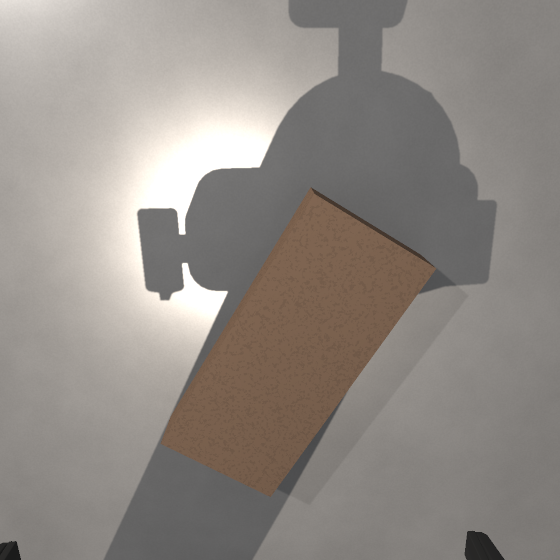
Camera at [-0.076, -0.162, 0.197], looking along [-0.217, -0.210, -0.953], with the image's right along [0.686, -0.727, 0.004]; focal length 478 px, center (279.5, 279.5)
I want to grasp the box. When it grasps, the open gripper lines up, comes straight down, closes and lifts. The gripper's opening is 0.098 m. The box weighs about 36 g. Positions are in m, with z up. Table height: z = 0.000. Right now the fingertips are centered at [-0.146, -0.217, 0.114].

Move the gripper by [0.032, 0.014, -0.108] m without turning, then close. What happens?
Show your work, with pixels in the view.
Open fingertips: [168, 269] and [404, 264]
Their height above the table: 0.006 m
Way in: a finger hits the box at [418, 266].
Answer: A finger hits the box on the way in.

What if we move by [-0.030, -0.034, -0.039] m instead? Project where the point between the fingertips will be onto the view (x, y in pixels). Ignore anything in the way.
[265, 557]

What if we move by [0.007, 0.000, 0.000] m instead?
[262, 529]

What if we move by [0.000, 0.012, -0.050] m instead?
[224, 393]
